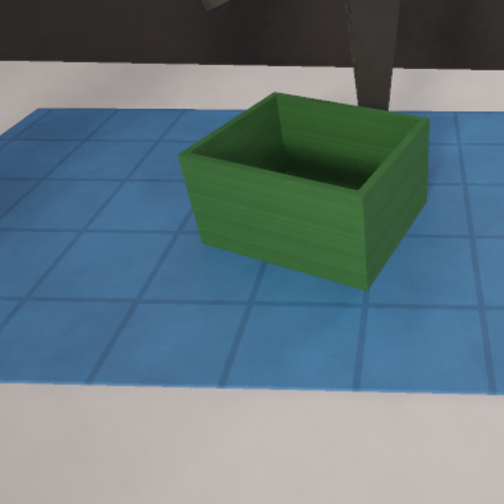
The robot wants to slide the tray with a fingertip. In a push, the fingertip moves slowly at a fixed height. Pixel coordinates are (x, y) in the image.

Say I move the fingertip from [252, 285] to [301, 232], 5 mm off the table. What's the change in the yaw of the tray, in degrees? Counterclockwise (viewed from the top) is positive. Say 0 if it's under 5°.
0
